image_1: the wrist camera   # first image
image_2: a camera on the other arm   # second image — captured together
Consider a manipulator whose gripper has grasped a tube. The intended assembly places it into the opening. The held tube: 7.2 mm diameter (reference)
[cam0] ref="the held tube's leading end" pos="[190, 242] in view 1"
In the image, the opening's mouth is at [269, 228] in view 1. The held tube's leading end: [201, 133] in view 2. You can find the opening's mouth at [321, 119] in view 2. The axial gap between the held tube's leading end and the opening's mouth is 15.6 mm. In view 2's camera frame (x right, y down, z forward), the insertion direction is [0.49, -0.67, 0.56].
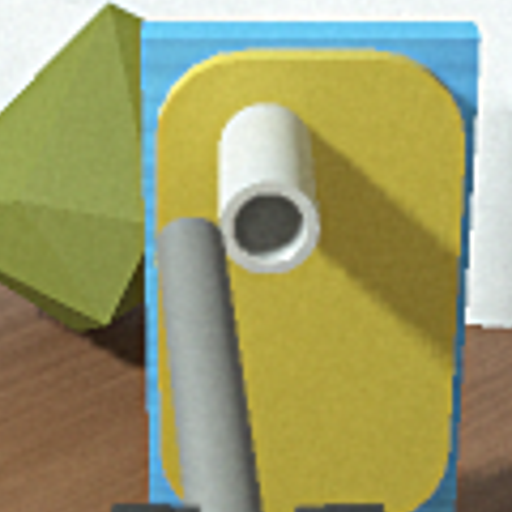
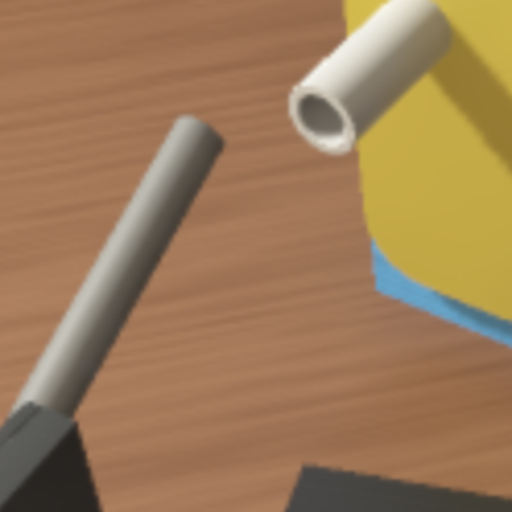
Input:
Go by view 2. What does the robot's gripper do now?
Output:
Tilt the tube's back end 16° up in the image and 11° towards the camera, pivoting on its tip. Move the tube 9.8 mm down in the image and 1.8 mm towards the camera. Then slide it straight in.
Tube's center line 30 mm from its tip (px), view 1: [216, 448]
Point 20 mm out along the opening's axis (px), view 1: [272, 301]
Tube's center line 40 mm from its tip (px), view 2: [63, 375]
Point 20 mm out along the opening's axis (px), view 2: [238, 199]
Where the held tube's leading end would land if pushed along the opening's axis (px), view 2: [267, 73]
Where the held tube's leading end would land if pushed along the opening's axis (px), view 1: [192, 188]
